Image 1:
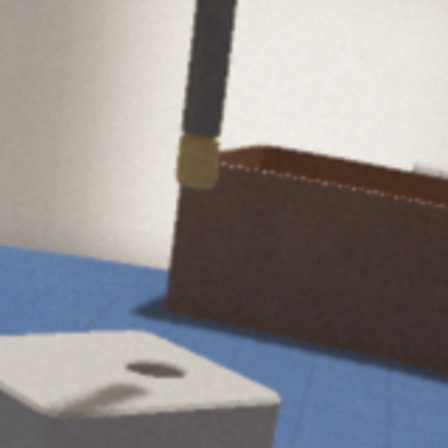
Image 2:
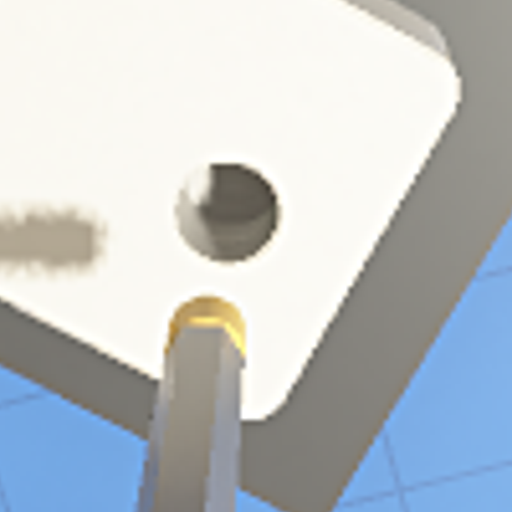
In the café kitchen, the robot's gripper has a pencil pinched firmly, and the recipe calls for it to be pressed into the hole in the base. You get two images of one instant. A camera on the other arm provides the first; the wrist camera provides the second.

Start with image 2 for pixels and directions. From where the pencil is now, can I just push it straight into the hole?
No. Move the pencil 3.7 mm up in the image. Then push it straight in.
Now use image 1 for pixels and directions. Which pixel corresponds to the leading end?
(194, 186)
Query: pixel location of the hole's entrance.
(155, 368)
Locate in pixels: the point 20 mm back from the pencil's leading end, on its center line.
(206, 88)
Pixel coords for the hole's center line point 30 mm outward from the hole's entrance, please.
(172, 228)
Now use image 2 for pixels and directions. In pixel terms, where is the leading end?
(207, 329)
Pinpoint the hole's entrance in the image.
(226, 214)
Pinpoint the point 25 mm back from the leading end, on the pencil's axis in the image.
(198, 401)
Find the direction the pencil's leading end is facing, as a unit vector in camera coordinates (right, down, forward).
[0.00, -0.43, 0.90]
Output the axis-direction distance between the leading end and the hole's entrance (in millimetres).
39.3
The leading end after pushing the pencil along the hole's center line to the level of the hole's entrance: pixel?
(223, 243)
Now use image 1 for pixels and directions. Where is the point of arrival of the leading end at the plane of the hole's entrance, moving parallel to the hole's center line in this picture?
(170, 373)
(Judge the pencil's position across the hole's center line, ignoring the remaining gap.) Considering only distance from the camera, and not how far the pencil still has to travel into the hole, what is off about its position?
It is too close to the camera
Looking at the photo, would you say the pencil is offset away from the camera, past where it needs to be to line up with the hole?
No
